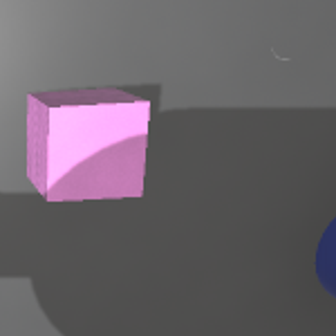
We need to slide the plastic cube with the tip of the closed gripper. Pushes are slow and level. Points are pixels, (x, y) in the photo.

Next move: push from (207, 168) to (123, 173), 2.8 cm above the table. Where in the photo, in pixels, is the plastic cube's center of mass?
(82, 142)

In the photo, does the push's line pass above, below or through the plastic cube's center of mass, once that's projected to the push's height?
Below it

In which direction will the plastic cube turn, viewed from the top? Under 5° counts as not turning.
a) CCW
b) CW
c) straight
b
